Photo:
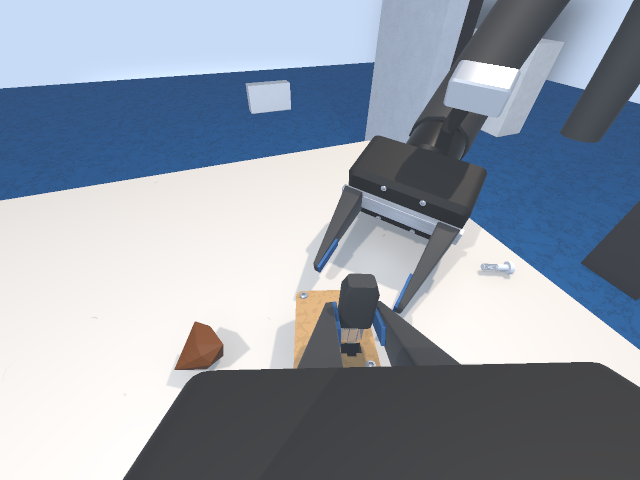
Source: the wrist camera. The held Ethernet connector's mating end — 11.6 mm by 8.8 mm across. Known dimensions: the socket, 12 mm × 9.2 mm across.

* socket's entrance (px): (350,348)
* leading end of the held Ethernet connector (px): (350,335)
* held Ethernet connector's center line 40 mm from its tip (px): (360,288)
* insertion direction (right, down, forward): [-0.01, 0.85, 0.53]
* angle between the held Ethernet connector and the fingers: 63.7 degrees
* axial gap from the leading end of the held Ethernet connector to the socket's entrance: 7 mm
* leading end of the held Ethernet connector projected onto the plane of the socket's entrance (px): (349,342)
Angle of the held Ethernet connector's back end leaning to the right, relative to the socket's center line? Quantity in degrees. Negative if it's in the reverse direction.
3.7
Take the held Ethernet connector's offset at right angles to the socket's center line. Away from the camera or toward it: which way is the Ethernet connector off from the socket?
away
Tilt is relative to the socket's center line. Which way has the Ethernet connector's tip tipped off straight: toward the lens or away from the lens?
Away from the lens, by 5.4°.
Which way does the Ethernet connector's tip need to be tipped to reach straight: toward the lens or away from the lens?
Toward the lens, by 5.4°.
